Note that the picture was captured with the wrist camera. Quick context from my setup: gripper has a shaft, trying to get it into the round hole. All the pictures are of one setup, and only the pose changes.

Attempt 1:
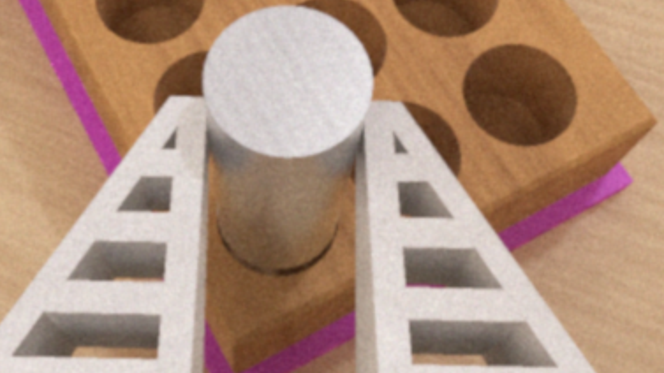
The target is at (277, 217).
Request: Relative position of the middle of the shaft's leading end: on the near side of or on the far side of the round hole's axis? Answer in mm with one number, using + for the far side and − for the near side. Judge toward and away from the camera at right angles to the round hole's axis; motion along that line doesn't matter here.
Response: 0.0
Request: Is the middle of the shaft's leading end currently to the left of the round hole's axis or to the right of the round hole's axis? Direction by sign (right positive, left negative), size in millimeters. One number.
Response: -0.1
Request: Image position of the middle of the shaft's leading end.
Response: (277, 210)
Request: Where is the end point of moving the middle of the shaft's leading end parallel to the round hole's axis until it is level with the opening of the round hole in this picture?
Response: (277, 217)

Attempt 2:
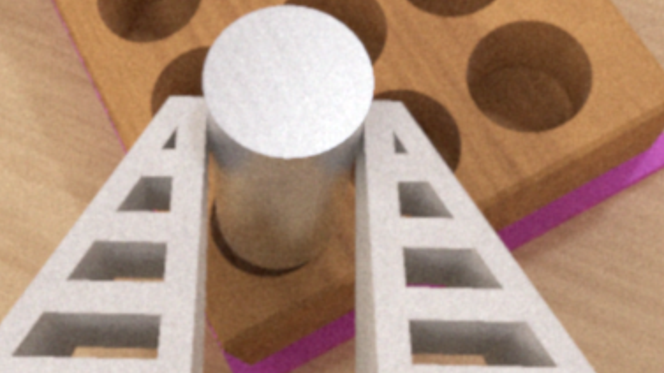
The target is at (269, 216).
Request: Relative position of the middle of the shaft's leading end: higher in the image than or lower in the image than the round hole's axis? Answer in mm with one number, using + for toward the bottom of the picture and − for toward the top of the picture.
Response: -0.4
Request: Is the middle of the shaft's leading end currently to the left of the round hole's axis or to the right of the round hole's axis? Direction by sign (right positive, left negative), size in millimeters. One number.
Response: +1.7
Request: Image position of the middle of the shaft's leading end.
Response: (277, 210)
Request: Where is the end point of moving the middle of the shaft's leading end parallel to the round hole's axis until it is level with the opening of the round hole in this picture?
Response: (279, 213)

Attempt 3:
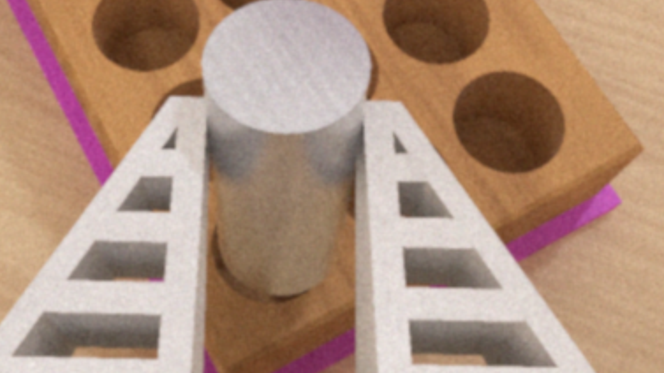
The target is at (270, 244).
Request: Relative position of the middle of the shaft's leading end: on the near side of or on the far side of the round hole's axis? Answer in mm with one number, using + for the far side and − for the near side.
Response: -1.4
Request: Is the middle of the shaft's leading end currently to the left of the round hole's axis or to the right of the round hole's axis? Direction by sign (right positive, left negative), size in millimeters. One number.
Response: +1.4
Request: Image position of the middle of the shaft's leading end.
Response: (280, 237)
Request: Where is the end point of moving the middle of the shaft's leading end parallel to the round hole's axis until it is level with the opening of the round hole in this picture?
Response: (278, 253)

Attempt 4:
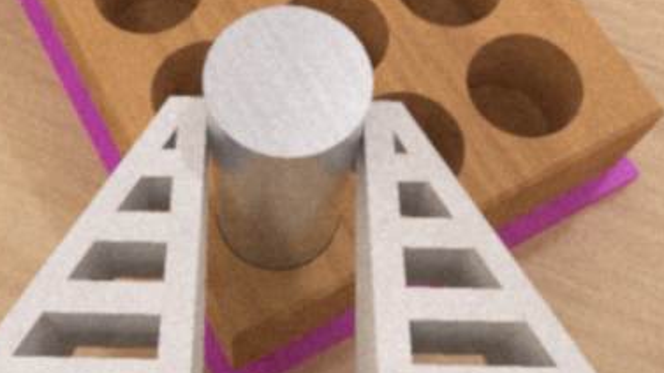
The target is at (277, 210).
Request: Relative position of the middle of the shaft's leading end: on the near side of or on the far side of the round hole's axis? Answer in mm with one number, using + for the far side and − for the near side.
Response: 0.0
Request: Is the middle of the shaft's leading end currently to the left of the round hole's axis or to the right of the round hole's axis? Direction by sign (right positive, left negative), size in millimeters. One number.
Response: 0.0
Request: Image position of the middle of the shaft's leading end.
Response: (277, 210)
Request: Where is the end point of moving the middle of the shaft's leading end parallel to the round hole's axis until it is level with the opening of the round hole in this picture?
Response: (277, 210)

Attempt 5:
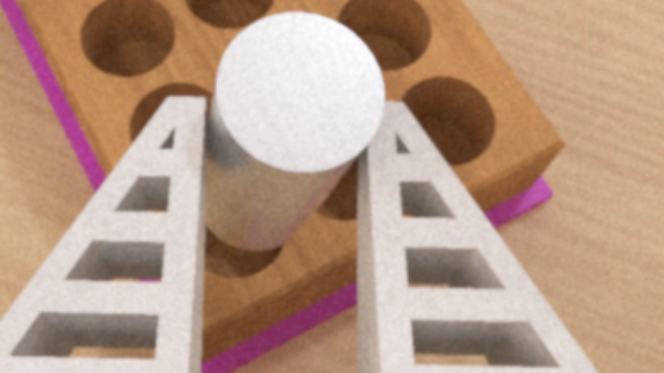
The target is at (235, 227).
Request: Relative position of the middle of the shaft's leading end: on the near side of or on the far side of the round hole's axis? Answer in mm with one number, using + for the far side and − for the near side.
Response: -3.4
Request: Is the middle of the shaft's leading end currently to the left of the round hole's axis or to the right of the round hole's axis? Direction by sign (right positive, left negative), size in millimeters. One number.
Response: +3.7
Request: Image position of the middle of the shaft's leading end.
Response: (255, 191)
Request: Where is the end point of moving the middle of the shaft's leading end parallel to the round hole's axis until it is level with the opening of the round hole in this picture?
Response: (254, 244)

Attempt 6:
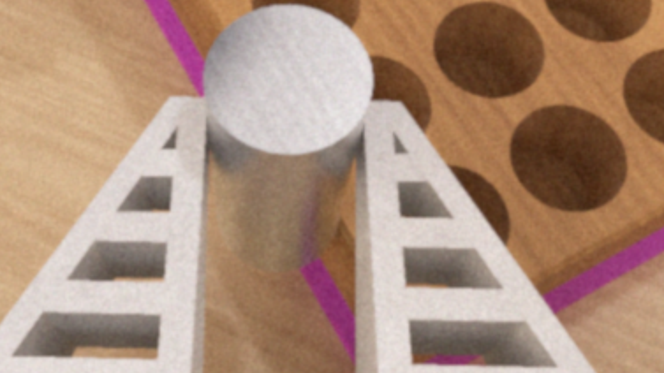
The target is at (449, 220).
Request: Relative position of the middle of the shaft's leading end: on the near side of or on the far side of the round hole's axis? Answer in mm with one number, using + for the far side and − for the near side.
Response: -9.9
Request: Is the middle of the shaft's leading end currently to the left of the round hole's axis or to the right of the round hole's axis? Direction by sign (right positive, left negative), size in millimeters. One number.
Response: -26.5
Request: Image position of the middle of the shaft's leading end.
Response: (277, 213)
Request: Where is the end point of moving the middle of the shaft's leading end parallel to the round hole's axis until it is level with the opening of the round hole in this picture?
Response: (276, 222)

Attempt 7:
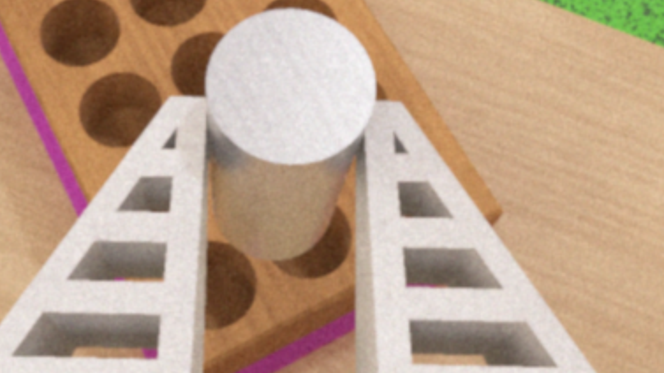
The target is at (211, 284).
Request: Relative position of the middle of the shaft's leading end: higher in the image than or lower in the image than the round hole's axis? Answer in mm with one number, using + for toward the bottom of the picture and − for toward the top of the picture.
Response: +1.4
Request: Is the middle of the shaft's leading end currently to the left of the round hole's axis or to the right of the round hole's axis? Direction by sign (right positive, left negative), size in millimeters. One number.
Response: +12.0
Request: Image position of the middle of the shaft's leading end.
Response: (272, 201)
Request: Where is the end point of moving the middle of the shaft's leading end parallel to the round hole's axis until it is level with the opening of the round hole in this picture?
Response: (266, 290)

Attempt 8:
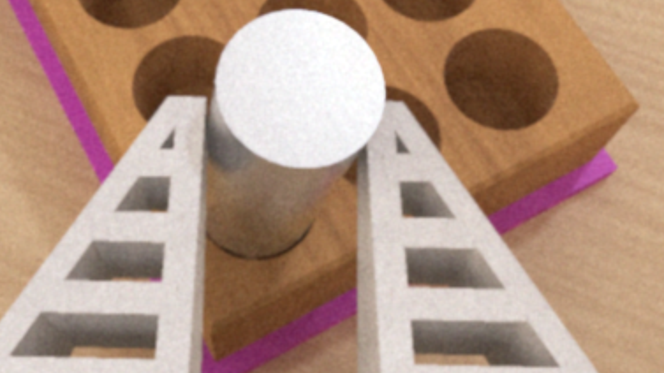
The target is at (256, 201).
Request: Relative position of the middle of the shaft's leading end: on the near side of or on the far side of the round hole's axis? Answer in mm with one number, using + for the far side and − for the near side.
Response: +0.1
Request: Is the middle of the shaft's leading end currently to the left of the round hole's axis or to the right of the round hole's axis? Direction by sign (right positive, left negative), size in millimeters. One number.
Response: -0.1
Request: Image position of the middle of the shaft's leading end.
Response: (255, 197)
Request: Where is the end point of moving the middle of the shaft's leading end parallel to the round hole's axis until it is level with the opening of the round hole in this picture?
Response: (255, 201)
